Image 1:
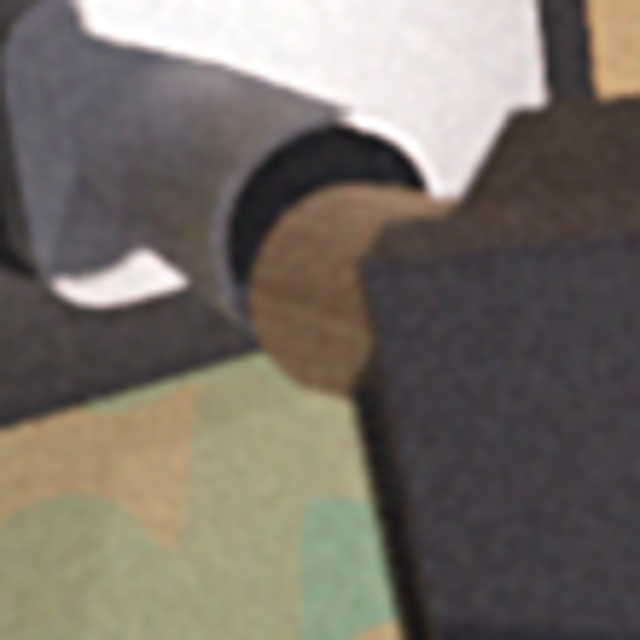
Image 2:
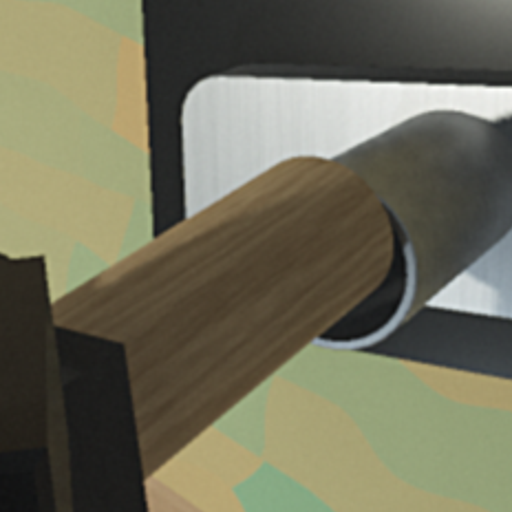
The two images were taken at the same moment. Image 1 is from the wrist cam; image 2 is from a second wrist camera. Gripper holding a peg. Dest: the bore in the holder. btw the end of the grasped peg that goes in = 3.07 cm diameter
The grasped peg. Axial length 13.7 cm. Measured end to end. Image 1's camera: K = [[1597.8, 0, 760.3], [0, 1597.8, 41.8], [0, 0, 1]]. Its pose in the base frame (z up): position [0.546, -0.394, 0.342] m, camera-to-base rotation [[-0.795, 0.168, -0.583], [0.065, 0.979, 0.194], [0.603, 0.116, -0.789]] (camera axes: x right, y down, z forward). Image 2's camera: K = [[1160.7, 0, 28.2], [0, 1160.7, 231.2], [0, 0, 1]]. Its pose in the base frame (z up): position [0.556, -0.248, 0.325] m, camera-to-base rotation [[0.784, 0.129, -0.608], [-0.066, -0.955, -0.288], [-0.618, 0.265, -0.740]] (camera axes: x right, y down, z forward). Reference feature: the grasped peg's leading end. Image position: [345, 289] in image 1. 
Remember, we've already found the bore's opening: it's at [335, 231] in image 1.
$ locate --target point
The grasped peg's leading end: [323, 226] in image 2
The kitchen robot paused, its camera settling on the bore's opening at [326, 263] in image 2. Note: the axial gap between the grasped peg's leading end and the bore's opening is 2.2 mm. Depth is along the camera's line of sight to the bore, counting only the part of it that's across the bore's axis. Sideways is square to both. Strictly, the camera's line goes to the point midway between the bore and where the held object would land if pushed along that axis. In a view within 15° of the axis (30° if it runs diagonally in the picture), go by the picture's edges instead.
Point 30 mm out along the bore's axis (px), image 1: [423, 278]
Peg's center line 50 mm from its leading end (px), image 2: [172, 336]
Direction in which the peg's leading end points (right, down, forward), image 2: [0.67, -0.37, 0.64]
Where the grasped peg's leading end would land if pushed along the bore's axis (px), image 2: [328, 224]
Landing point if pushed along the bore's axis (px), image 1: [339, 285]
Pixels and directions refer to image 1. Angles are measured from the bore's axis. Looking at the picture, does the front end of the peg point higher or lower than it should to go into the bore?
lower
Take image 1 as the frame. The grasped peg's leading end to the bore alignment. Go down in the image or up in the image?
Up
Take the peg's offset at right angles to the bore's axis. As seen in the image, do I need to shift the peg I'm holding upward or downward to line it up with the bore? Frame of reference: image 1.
upward
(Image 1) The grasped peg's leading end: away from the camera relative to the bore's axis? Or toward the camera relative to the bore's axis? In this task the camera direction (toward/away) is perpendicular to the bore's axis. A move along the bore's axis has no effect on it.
Away
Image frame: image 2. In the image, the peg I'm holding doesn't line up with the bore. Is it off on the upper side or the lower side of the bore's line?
upper
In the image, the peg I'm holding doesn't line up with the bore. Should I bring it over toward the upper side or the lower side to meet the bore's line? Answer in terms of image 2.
lower
